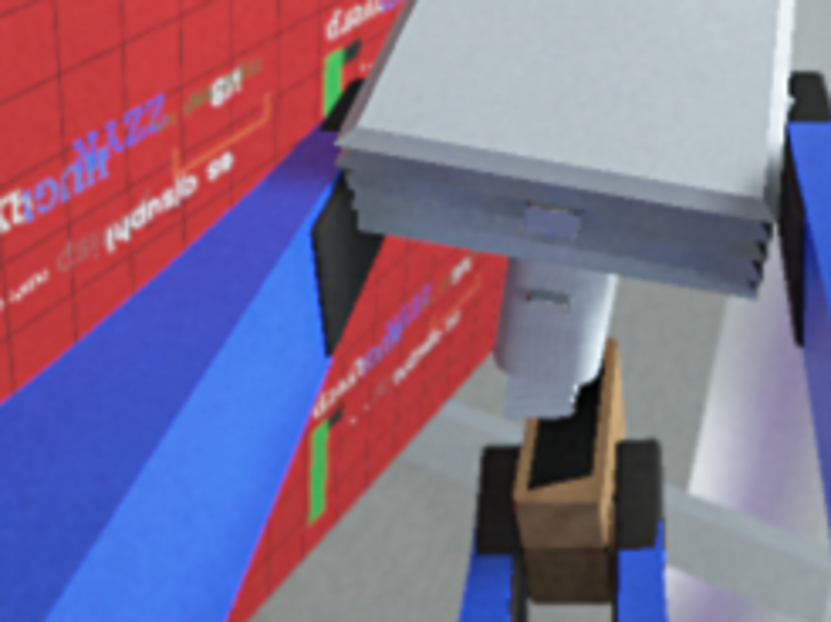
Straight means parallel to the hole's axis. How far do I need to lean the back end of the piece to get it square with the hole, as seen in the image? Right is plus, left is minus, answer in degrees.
-10°
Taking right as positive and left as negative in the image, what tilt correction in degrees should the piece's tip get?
10°
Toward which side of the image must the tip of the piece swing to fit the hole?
Right
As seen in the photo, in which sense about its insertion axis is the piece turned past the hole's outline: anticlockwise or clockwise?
clockwise
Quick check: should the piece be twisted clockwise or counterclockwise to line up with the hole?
counterclockwise
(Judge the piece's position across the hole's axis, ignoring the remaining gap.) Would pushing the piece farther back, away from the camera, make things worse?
No
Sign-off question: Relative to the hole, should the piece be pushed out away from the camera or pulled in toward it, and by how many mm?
Out away from the camera, 6 mm
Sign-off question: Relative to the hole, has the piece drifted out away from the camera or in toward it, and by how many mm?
In toward the camera, 6 mm
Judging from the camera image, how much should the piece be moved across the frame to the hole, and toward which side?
1 mm toward the right
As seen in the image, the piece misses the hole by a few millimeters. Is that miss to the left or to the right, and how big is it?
To the left, 1 mm
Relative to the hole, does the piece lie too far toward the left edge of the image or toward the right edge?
It lies too far toward the left edge.
